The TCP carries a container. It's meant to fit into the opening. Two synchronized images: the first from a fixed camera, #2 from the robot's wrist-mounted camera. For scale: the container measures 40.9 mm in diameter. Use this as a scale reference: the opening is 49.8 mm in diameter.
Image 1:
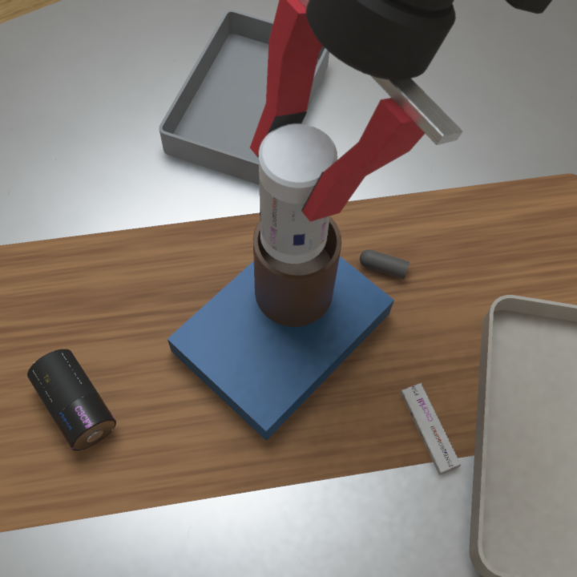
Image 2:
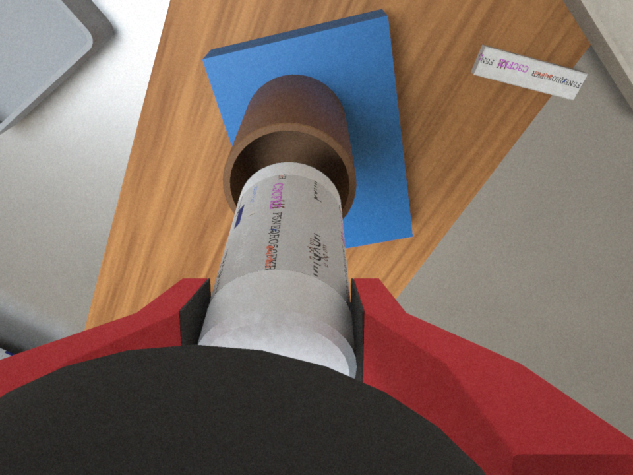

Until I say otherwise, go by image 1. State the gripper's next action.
It's lined up and straight, so slide it straight in.
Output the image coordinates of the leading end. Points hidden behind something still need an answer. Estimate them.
(293, 236)
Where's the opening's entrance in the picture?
(297, 240)
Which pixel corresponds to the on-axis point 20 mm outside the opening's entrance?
(298, 223)
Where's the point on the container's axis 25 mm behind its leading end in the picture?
(294, 214)
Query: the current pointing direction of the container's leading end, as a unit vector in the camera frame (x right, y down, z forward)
[-0.02, 0.45, 0.89]
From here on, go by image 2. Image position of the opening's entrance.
(289, 187)
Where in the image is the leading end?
(290, 206)
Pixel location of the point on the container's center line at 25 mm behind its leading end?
(287, 241)
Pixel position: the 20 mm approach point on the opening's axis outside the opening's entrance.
(287, 212)
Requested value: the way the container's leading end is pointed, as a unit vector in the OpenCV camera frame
[0.00, -0.56, 0.83]
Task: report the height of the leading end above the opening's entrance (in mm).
9.2
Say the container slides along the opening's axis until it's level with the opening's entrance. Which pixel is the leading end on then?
(291, 195)
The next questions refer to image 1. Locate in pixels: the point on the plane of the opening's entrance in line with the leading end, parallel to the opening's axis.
(293, 243)
